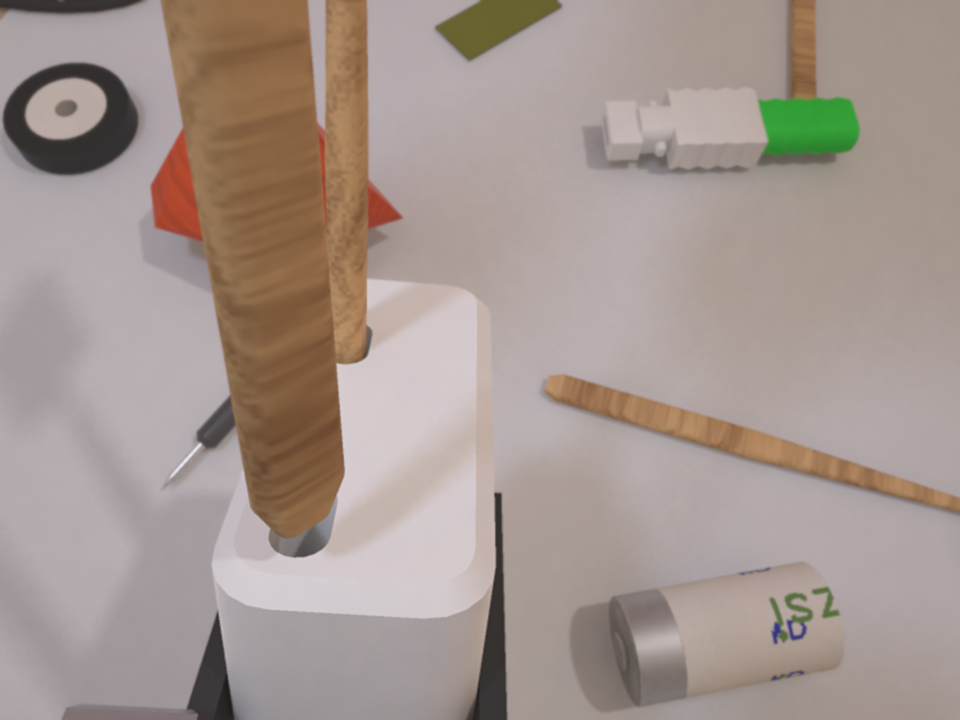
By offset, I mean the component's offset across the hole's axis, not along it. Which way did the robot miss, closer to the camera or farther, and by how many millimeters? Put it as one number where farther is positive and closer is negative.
-7.0 mm

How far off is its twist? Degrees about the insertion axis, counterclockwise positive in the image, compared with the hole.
-44

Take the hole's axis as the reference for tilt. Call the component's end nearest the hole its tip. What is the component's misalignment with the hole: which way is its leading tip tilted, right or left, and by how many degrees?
Right, 3 degrees
